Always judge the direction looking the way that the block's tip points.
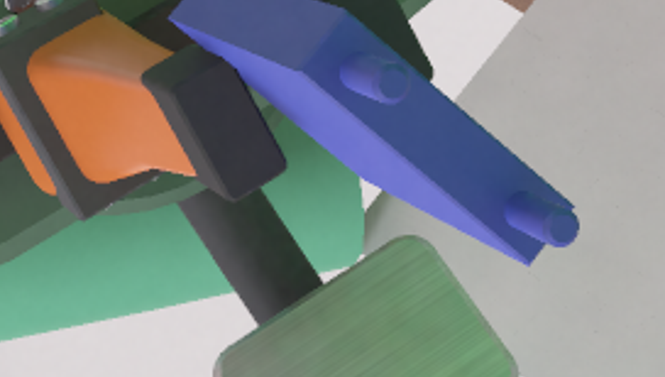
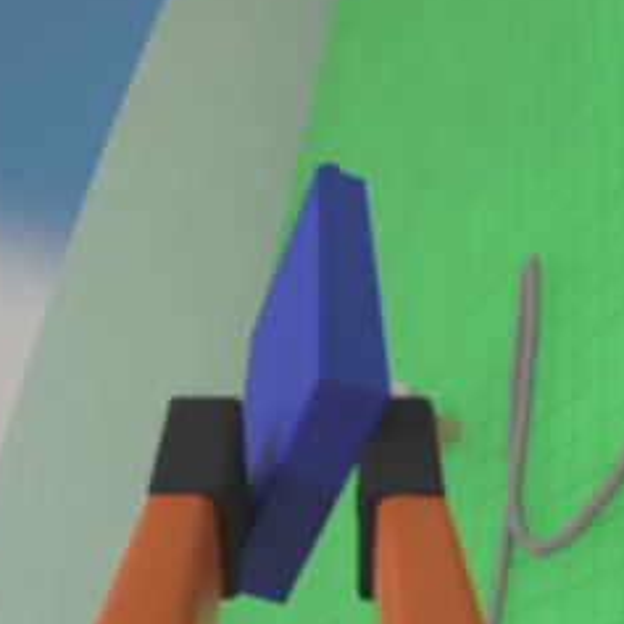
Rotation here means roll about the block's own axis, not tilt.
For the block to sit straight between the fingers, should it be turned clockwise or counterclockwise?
counterclockwise
